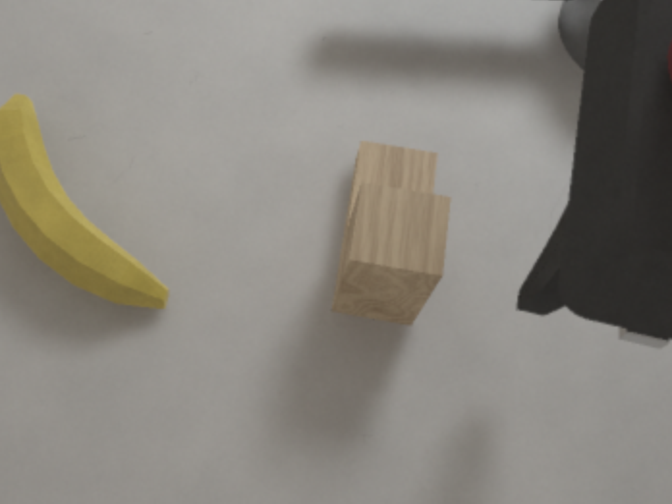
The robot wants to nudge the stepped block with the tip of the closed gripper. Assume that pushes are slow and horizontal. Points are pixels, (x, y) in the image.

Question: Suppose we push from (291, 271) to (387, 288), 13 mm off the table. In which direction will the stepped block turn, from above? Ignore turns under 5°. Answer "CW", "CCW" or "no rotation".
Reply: CCW
